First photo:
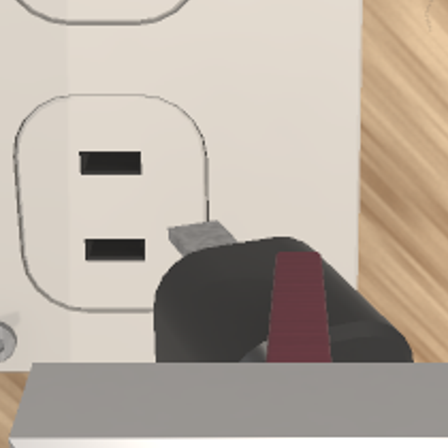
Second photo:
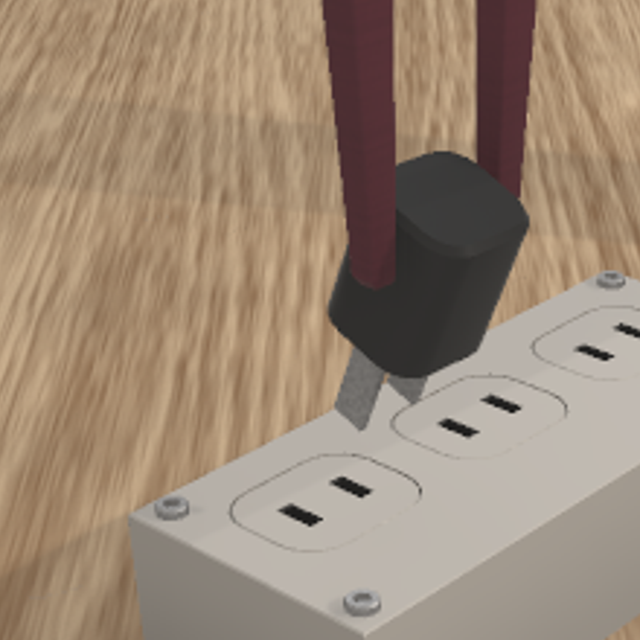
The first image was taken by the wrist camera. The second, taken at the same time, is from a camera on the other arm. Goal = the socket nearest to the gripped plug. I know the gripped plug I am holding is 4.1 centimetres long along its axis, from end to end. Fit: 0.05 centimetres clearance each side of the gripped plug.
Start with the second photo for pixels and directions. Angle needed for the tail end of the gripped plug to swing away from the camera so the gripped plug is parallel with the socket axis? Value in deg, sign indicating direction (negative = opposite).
15

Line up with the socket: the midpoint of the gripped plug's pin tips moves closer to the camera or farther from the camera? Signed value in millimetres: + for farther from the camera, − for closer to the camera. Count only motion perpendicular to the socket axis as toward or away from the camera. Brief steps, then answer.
The second photo: tip at [375, 406], socket at [325, 500]
The first photo: tip at [193, 276], socket at [112, 207]
Let g be the gap along the axis, d the offset away from the second photo's camera, and s the offset to the right in the second photo
s ≈ 9.1 mm
In the second photo it looks 14.9 mm out along the axis: 0.86 g + 0.5 d - 0.01 s = 14.9
In the first photo it looks 11.7 mm across the axis (right is positive): -0.88 d + 0.48 s = 11.7
Solving: g = 22.3 mm, d = -8.3 mm
Answer: 8.3

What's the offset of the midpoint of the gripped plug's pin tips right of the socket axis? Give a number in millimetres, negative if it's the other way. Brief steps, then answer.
Tip at [375, 406], socket at [325, 500]
Gap along the axis ≈ 22.2 mm
Pushed straight in, it lands at [379, 523]
Its miss has a component of 52.4 px right
Scale that way ≈ 5.79 px/mm
Offset = 52.4 / 5.79 = 9.1 mm
Answer: 9.1

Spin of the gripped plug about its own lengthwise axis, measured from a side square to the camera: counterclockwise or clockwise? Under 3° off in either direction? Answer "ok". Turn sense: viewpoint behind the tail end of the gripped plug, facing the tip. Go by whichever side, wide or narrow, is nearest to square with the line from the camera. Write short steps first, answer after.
Across its tip, its midline runs from [362, 394] to [389, 418]
Square to the camera, that would run from [357, 399] to [393, 413]
So it's rolled about 31° clockwise
Answer: clockwise
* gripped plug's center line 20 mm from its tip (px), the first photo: [250, 345]
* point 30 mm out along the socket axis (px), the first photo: [85, 309]
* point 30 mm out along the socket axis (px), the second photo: [317, 341]
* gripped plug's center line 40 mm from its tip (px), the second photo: [448, 205]
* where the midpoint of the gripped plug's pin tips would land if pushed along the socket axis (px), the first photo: [203, 204]

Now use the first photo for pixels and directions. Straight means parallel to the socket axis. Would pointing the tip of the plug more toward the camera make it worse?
No
